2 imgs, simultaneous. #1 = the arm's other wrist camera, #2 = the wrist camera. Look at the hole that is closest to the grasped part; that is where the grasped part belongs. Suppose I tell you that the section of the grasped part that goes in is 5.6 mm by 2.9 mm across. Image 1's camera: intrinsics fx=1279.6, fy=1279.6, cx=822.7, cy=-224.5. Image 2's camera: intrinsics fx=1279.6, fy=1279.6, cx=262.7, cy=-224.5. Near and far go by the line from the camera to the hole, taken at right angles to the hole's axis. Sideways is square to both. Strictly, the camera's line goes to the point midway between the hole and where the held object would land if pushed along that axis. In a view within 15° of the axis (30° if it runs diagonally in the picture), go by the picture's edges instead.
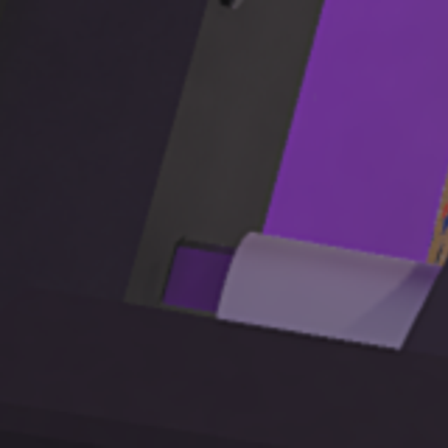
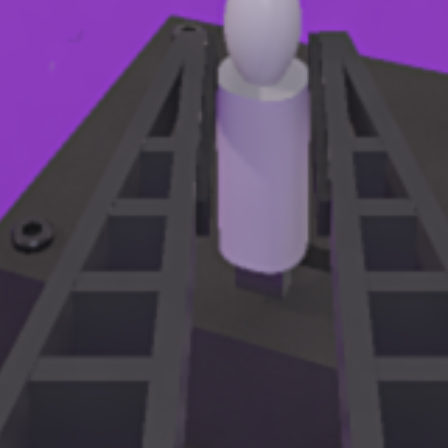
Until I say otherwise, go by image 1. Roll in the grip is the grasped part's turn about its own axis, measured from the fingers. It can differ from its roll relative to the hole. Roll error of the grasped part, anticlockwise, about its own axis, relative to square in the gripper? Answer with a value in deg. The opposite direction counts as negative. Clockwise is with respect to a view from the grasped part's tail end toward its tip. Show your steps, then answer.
Across its tip, its midline runs from [166, 299] to [182, 242]
Square in the fingers, that would run from [170, 294] to [178, 247]
So it's rolled about 21° clockwise
So: -21
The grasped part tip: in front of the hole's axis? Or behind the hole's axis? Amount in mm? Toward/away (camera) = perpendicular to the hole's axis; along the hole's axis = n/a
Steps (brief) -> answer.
Image 1: tip at [174, 270], hole at [173, 268]
Image 2: tip at [263, 285], hole at [310, 255]
Let g be the gap along the axis, d the offset away from image 1's camera, and s the offset downward in image 1
s ≈ 0.2 mm
In image 1 it looks 0.2 mm out along the axis: 0.97 g + 0.23 d = 0.2
In image 2 it looks -5.1 mm across the axis (right is positive): 0.58 d + 0.82 s = -5.1
Solving: g = 2.4 mm, d = -9.1 mm
So: 9.1 mm in front
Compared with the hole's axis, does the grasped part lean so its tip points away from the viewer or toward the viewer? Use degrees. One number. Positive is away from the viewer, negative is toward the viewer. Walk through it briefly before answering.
If it were straight, the grasped part would be seen about 77° from end-on
It's seen about 77° from end-on
Its tail end leans 77 - 77 = 0°
So: 0
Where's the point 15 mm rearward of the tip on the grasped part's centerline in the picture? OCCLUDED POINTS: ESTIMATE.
[324, 296]
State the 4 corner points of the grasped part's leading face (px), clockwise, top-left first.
[177, 246], [187, 239], [171, 295], [161, 303]
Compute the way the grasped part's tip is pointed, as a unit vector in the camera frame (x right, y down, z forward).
[-0.97, -0.23, -0.13]
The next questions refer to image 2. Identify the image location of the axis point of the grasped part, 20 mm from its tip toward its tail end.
[263, 137]
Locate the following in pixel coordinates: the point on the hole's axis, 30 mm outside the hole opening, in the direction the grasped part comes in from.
[313, 36]
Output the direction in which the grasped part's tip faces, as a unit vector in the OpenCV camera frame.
[0.00, 0.93, 0.37]
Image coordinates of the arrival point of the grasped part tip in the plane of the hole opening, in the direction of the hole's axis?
[263, 302]
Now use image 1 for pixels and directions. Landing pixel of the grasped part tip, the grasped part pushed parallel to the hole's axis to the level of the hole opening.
[150, 266]
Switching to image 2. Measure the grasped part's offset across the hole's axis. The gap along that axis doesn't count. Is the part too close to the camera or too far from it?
Too close
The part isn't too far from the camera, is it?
No, it isn't.
